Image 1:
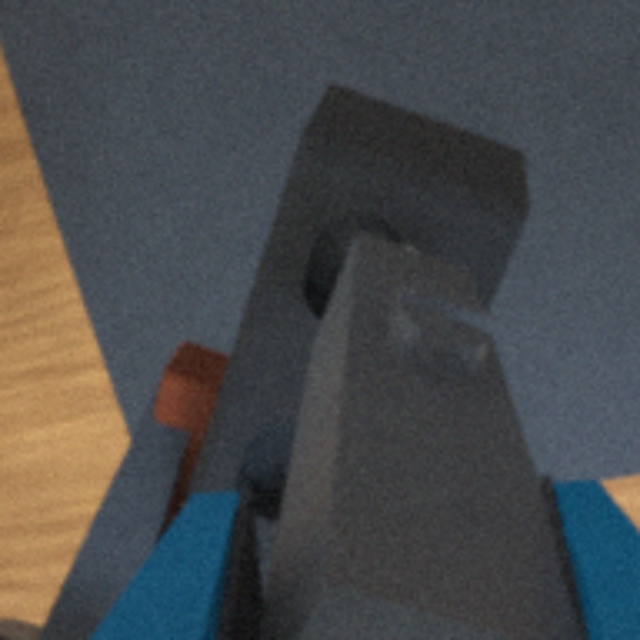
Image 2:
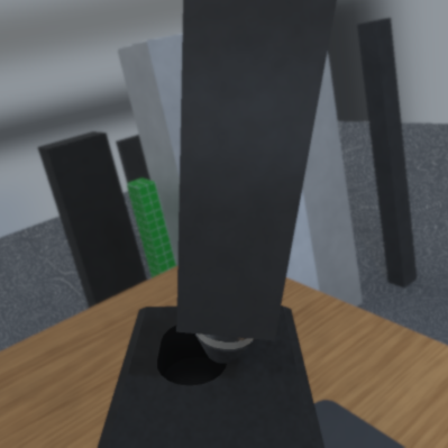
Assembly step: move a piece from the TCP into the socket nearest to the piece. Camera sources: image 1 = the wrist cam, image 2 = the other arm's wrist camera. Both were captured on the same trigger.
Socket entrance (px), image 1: (352, 271)
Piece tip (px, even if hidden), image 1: (389, 283)
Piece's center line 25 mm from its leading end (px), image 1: (392, 374)
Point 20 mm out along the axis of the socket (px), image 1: (333, 335)
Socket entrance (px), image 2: (193, 350)
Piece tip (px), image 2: (223, 347)
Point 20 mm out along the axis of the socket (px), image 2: (189, 233)
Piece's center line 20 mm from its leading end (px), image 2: (234, 230)
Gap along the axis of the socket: 0.0003 m
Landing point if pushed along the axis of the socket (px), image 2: (223, 349)
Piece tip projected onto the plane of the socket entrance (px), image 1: (389, 282)

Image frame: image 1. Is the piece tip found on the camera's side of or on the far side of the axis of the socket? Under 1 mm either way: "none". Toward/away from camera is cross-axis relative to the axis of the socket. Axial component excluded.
none

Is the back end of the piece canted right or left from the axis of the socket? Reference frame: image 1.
Right

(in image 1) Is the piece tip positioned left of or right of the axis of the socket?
Right

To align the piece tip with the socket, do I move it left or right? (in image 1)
Left

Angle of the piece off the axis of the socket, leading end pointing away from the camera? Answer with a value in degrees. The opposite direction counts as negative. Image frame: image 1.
0

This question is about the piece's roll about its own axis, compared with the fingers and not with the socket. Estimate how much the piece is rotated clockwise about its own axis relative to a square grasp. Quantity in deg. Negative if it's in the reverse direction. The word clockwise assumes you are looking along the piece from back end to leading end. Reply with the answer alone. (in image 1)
23
